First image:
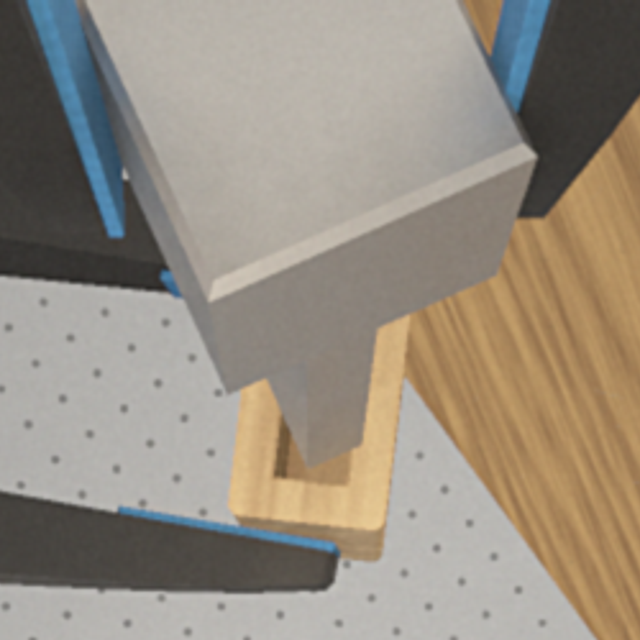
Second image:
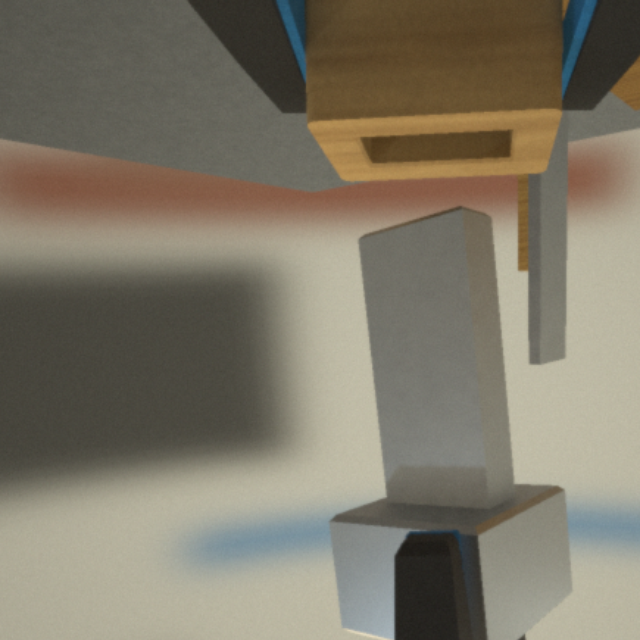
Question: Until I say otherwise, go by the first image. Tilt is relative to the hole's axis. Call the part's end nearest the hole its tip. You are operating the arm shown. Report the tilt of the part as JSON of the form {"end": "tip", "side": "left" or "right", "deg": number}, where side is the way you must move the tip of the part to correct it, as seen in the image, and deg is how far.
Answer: {"end": "tip", "side": "right", "deg": 4.0}
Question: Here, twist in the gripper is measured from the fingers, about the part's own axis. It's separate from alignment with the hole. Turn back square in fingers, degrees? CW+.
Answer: +22.8°
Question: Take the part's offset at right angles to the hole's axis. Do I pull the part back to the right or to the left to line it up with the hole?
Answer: right
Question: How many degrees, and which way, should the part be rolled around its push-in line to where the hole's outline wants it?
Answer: 31.3° clockwise.
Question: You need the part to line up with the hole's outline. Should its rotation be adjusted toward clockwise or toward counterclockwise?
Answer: It should be adjusted toward clockwise.
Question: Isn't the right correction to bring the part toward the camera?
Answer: No
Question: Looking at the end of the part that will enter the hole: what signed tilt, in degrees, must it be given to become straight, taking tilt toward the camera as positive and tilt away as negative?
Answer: -4.0°
